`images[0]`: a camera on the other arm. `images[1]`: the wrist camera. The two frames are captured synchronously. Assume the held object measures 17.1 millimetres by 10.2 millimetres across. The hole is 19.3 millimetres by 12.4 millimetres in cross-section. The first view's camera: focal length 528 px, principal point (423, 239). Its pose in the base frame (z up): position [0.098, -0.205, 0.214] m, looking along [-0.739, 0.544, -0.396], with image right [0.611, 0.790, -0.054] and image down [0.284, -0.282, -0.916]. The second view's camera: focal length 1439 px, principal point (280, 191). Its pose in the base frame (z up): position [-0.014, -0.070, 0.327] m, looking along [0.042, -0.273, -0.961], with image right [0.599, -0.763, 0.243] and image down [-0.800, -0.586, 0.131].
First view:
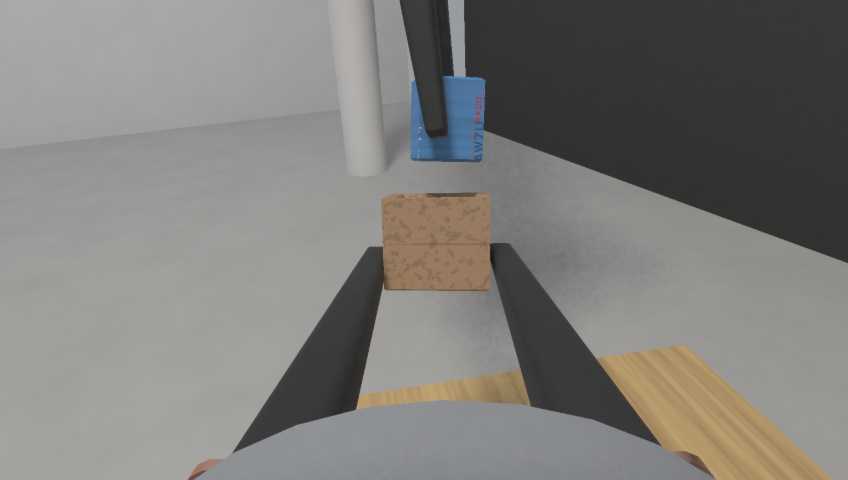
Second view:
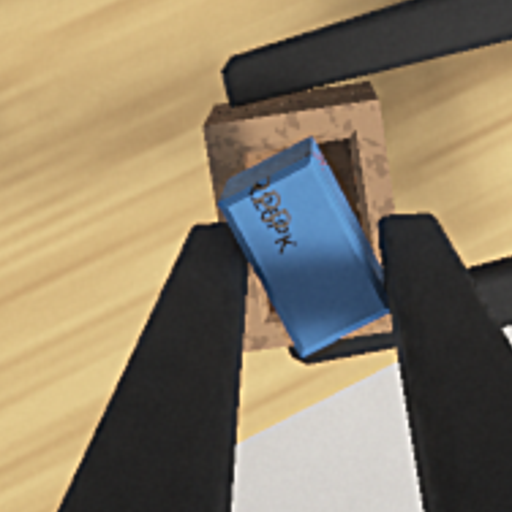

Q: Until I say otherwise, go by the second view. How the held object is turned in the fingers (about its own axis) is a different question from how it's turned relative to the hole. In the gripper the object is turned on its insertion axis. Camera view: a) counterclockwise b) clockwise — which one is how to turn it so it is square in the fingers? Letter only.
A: b
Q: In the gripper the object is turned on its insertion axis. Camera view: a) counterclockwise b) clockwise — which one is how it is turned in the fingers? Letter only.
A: a
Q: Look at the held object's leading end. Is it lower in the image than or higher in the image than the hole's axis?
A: higher
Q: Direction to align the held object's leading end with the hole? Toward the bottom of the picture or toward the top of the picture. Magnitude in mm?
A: down, 2.2 mm
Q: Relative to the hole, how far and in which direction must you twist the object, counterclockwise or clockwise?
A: Twist it 19° clockwise.
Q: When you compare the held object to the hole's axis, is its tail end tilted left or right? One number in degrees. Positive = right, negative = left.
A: 0
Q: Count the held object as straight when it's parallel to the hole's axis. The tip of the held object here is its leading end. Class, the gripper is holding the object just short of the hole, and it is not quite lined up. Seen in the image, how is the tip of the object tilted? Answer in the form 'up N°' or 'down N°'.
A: down 2°
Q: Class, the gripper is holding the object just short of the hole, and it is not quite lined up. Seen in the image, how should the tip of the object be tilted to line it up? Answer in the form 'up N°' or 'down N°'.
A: up 2°
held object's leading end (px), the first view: (445, 161)
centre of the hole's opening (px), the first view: (437, 195)
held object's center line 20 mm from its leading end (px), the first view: (447, 84)
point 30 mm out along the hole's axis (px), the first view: (436, 80)
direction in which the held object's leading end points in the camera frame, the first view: [-0.02, 0.99, 0.15]
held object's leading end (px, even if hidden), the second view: (306, 224)
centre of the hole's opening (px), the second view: (308, 228)
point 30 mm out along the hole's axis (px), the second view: (310, 288)
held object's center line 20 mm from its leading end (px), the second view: (306, 255)
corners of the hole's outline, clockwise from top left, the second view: (242, 155), (349, 139), (373, 300), (268, 315)
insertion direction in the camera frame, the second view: [0.01, -0.17, 0.99]
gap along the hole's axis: 9.0 mm
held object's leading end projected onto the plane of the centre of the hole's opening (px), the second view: (306, 209)
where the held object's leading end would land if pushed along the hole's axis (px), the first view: (446, 195)
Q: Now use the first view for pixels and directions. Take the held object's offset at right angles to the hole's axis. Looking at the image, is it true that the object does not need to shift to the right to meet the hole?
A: Yes
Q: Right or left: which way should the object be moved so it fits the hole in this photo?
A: left
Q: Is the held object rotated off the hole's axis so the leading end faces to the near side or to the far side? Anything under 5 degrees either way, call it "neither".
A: neither
